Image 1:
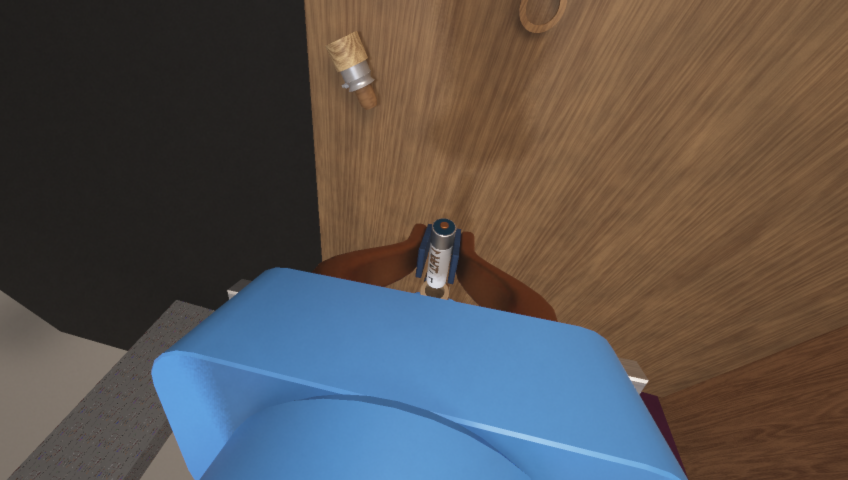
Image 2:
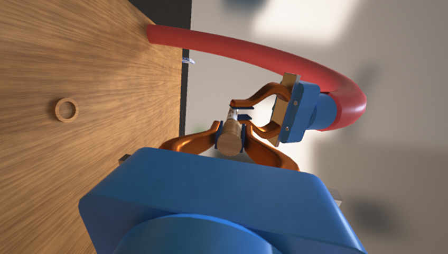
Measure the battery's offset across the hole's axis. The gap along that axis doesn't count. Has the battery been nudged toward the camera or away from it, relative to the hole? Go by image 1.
Away from it
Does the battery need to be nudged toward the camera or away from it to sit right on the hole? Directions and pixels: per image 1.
Toward it
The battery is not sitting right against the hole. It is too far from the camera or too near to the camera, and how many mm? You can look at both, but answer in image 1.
Too far from the camera, by 1 mm.
